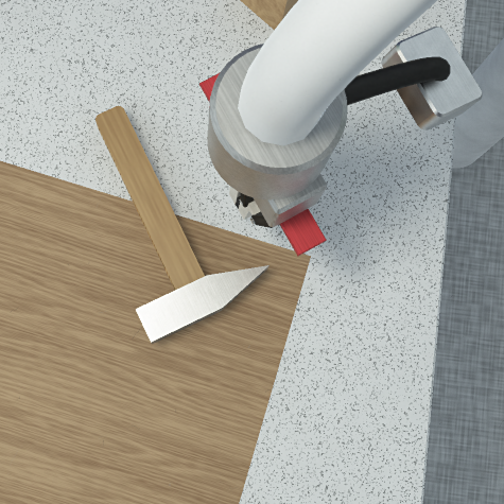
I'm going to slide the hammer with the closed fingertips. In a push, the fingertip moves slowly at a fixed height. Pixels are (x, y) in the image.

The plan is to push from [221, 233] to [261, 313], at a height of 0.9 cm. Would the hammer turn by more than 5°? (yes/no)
yes

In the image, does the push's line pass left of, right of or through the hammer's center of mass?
Right of it

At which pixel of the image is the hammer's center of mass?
[190, 293]

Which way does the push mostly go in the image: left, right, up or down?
down
